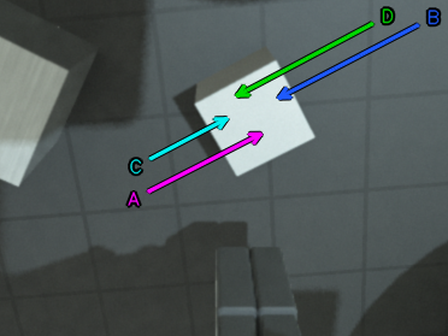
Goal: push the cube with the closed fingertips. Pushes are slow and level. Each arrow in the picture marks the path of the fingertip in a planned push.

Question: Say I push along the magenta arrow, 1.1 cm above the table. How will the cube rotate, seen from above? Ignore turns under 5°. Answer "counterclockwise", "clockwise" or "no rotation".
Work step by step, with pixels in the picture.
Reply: The push goes from (148, 191) to (260, 134).
In the picture, it goes mostly right.
The center of mass is at (252, 108).
The push's line passes below the center of mass.
Pushing right, below the center of mass, turns it counterclockwise.
Answer: counterclockwise
